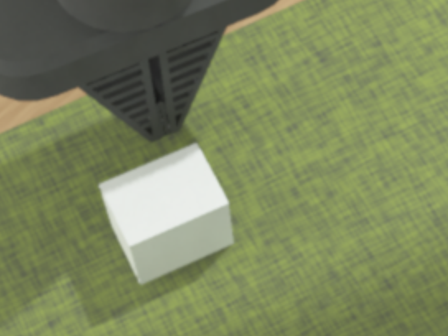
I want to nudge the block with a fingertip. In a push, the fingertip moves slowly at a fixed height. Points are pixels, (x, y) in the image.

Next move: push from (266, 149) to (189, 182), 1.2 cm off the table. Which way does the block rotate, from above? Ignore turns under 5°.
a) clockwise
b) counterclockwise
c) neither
b
